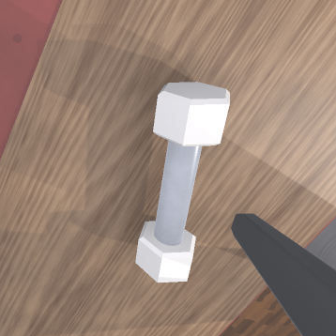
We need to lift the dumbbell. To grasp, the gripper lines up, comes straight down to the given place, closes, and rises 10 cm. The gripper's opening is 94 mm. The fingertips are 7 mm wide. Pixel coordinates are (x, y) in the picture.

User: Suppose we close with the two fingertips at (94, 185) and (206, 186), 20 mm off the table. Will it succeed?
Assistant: Yes
